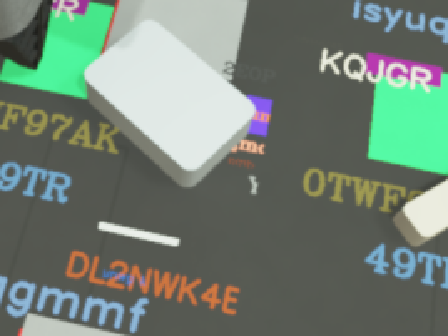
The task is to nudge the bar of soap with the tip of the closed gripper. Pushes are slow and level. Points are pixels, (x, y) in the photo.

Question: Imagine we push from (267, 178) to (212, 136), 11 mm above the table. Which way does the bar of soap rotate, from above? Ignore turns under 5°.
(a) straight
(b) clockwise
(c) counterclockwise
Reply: a
